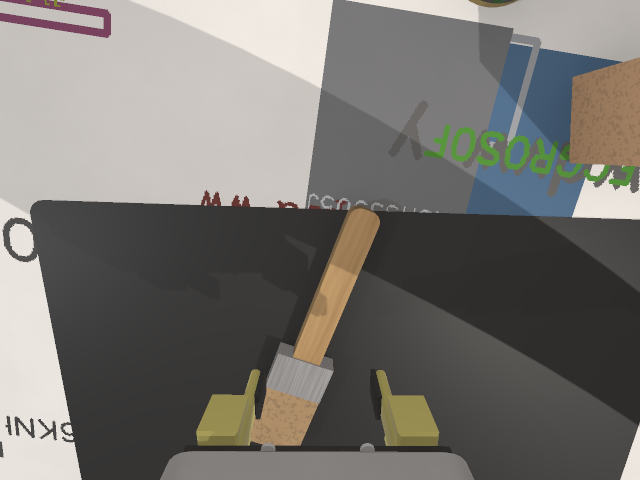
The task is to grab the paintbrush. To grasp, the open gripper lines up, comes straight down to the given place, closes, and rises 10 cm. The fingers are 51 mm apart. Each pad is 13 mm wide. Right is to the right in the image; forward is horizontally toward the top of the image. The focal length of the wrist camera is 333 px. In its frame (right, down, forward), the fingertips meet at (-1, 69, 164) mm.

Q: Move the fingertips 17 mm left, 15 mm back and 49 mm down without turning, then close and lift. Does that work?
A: Yes

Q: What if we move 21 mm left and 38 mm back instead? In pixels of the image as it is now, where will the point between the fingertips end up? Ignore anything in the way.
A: (277, 442)

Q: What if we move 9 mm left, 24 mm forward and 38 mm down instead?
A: (303, 301)
